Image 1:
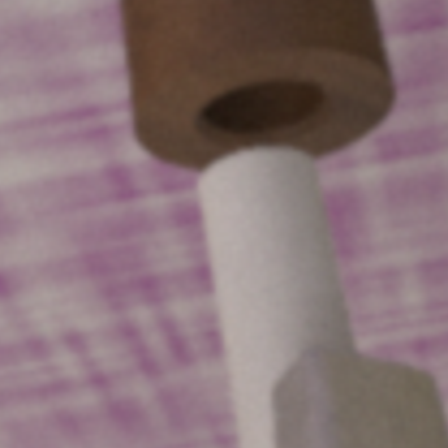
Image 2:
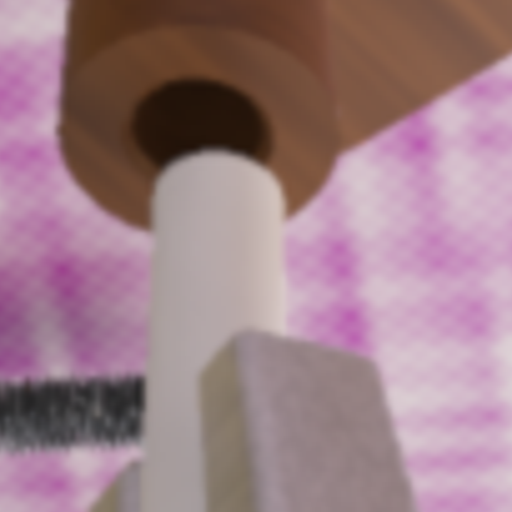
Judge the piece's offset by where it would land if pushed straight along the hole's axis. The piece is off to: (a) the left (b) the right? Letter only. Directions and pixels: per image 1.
a
